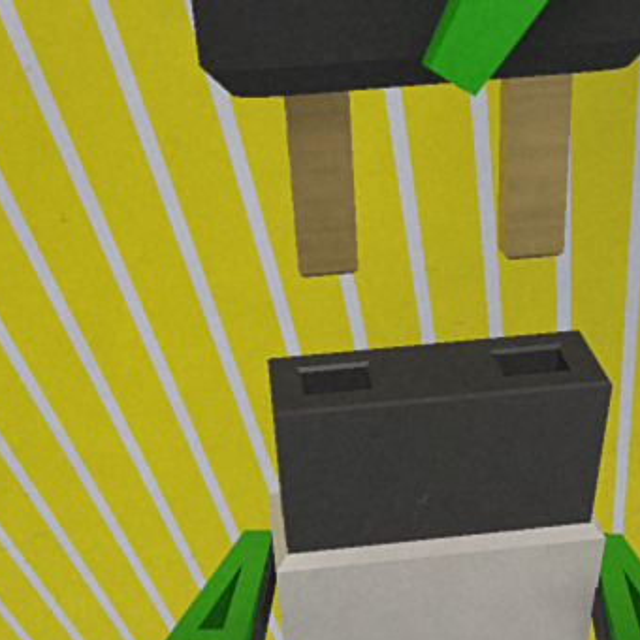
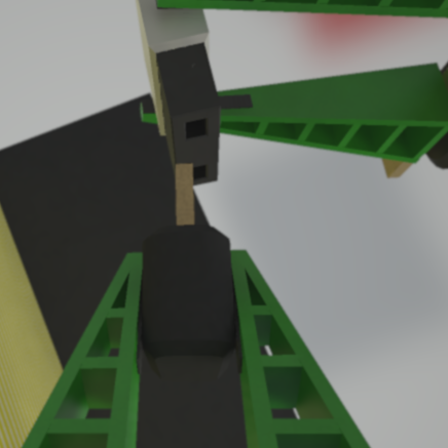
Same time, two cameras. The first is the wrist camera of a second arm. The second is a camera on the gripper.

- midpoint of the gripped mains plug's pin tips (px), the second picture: (184, 189)
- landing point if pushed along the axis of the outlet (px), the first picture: (427, 345)
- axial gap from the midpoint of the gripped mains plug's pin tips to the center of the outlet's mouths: 0.99 cm
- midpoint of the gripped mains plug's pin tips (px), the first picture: (429, 263)
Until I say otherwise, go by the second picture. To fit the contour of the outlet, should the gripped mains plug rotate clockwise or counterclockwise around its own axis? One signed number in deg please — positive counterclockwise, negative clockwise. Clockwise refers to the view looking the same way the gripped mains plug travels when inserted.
1
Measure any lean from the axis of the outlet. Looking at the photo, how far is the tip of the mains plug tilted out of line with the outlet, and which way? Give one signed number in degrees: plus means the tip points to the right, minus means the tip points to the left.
10°
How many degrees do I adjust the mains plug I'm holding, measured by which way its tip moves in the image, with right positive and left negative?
-10°
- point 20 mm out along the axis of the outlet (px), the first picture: (439, 188)
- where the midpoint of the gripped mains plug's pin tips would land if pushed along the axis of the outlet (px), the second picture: (177, 157)
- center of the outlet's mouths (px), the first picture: (434, 368)
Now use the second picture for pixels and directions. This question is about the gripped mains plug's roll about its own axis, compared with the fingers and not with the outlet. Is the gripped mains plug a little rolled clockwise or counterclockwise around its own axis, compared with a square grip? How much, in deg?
0°
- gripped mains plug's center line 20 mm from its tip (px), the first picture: (425, 57)
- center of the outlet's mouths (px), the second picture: (196, 153)
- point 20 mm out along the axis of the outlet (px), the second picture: (212, 220)
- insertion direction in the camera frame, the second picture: [-0.16, -0.93, 0.33]
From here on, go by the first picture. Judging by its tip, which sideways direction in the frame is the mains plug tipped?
Right
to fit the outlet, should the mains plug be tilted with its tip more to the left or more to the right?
left
